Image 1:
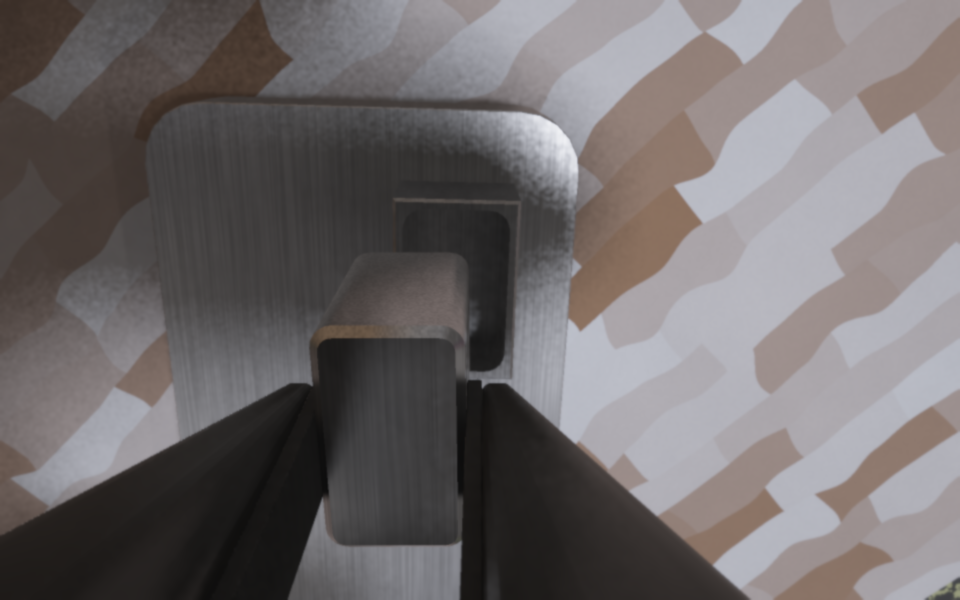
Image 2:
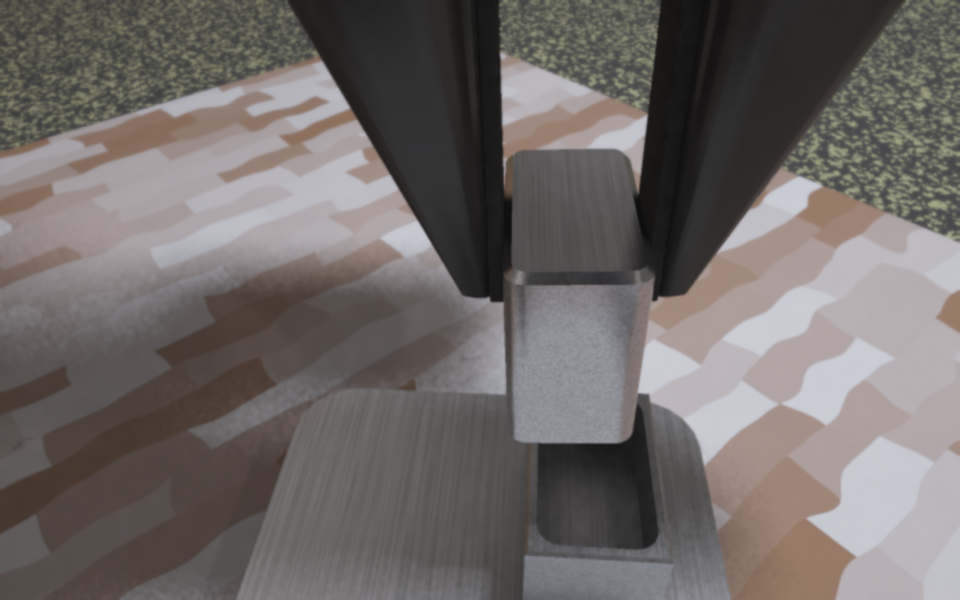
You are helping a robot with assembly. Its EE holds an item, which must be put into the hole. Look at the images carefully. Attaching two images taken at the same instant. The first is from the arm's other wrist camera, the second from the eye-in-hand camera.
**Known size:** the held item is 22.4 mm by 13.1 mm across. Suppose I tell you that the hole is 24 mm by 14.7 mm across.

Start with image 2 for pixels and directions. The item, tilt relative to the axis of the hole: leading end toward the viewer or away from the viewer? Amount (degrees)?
1 degree away
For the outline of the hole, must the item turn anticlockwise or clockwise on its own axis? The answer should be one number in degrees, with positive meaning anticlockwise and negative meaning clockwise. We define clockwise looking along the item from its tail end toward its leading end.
-2
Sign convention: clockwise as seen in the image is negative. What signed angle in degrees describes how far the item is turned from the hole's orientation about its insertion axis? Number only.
2
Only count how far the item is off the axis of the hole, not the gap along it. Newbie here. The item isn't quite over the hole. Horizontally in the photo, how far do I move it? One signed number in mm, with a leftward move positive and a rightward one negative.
-4.7 mm
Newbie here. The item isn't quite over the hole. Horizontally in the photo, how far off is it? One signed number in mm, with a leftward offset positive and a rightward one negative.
+4.7 mm
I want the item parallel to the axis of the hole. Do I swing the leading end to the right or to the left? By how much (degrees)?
1 degree left
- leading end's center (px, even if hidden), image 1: (413, 342)
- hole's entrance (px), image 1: (455, 293)
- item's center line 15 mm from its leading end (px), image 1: (400, 404)
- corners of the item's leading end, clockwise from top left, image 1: (359, 257), (461, 257), (463, 420), (369, 420)
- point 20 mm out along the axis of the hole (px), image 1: (454, 351)
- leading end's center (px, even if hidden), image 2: (565, 369)
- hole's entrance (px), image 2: (593, 464)
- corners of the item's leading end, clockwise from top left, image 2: (515, 309), (606, 309), (625, 441), (515, 441)
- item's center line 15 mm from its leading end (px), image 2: (569, 267)
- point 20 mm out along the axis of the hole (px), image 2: (608, 355)
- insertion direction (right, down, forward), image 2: [0.02, 0.76, 0.65]
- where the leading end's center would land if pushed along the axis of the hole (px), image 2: (557, 462)
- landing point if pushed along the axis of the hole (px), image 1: (421, 293)
